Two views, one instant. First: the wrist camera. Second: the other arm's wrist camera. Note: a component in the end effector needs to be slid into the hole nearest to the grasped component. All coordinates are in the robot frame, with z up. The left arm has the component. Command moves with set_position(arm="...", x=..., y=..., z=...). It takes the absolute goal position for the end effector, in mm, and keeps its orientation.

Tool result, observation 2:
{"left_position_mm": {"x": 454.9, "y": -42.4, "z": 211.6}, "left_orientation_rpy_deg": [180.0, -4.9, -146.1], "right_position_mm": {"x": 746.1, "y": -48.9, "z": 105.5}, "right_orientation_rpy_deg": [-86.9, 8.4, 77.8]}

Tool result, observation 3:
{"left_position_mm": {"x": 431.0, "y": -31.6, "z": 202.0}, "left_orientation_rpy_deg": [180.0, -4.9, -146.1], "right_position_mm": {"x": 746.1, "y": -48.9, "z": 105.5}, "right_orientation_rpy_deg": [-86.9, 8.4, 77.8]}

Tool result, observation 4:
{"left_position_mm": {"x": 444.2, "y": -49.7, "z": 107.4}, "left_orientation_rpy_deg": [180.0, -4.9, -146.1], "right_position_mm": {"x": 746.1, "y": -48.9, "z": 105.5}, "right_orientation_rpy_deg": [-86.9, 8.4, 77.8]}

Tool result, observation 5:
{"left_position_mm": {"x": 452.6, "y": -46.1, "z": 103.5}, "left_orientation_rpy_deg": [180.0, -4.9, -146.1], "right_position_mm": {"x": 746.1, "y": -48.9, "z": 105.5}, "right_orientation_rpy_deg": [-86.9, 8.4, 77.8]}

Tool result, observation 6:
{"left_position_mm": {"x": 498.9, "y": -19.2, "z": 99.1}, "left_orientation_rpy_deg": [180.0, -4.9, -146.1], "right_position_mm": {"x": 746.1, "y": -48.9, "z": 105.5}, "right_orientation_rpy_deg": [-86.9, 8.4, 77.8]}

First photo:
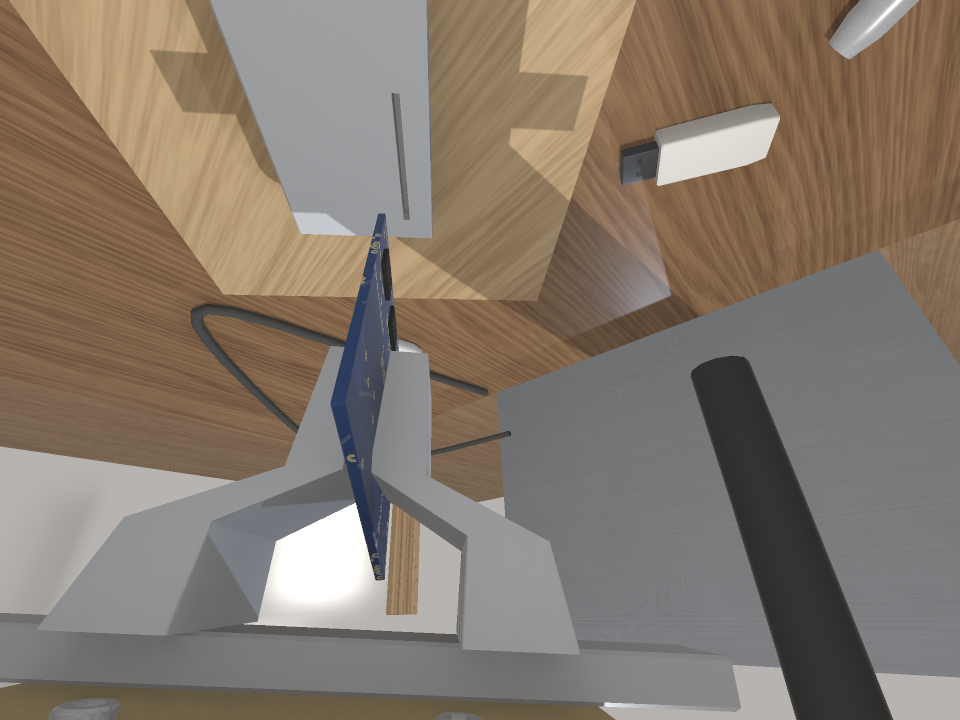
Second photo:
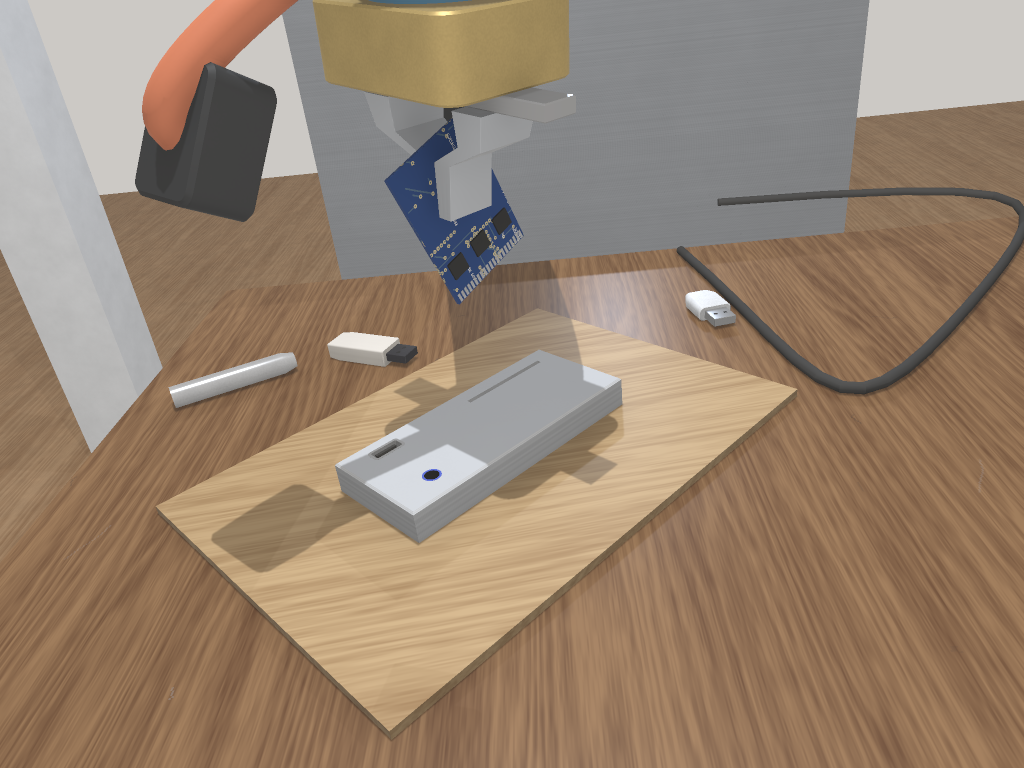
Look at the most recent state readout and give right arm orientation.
[-86.9, 8.4, 77.8]

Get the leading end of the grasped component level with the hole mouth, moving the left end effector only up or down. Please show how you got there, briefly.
Now at {"x": 498.9, "y": -19.2, "z": 99.1}
Move by {"x": 0.0, "y": 0.0, "z": -53.1}
x: 498.9 + 0.0 = 498.9
y: -19.2 + 0.0 = -19.2
z: 99.1 - 53.1 = 46.0
=> set_position(arm="left", x=498.9, y=-19.2, z=46.0)
